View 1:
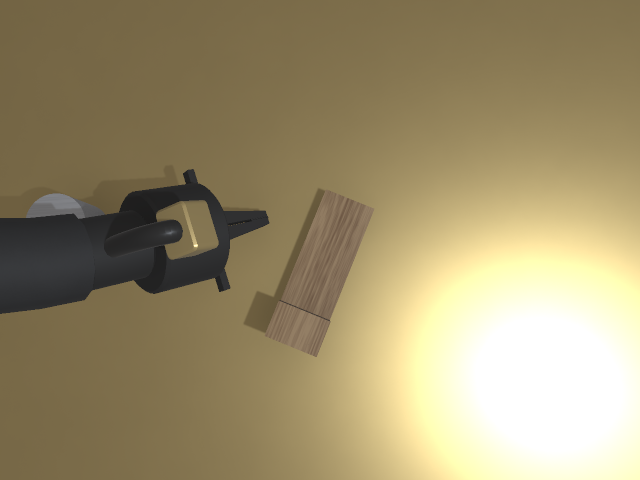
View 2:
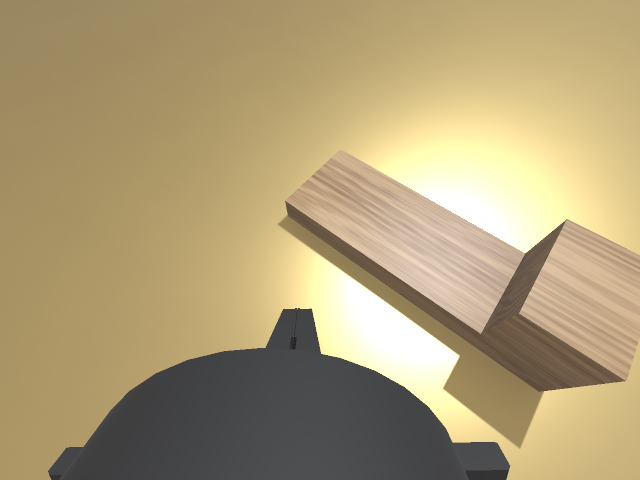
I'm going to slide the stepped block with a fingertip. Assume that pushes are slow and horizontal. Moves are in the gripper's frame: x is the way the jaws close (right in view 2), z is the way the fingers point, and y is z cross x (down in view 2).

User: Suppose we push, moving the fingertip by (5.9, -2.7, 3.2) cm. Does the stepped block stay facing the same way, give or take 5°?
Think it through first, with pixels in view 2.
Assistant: The push goes from (298, 318) to (427, 225).
In view 2, it goes mostly right.
The center of mass is at (459, 263). Projected to the push's height, it's at (456, 267).
The push's line passes above the center of mass.
Pushing right, above the center of mass, turns it clockwise.
Answer: No
